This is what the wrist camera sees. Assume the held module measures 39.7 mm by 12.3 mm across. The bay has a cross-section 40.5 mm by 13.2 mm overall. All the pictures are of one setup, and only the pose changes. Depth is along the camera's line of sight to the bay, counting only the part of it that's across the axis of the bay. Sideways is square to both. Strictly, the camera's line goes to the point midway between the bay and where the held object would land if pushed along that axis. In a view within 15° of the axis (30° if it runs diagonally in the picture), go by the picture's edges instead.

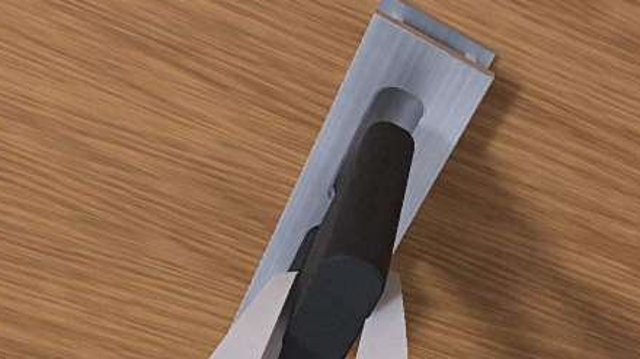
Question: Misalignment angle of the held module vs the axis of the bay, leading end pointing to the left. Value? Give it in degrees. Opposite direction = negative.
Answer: 0.2

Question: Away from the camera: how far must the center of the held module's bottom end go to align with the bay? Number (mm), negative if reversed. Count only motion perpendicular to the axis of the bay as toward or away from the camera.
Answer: 0

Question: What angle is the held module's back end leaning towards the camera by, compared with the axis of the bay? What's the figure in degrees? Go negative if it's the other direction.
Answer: 0.1

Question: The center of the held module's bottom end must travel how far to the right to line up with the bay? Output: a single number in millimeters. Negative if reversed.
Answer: 0

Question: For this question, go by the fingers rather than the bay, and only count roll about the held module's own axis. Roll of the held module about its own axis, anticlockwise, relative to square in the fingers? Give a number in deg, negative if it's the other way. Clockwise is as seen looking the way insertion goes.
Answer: -29.6

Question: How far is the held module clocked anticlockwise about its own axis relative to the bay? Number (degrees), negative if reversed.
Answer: 0.0

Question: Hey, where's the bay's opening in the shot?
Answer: [375, 155]

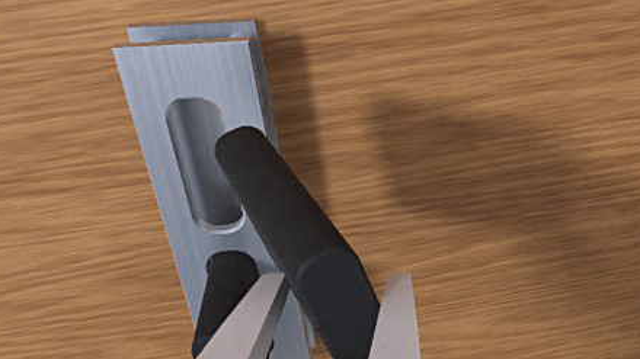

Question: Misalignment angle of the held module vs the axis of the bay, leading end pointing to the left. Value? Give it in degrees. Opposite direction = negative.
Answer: 18.8

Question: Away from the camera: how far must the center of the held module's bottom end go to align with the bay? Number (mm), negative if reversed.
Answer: 13

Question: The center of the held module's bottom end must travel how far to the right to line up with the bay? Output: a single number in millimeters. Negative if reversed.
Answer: -16

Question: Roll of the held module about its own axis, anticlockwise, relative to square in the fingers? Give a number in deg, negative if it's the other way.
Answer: 13.4

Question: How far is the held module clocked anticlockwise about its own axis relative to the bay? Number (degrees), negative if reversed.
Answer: 14.1

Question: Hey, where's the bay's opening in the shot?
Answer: [207, 169]
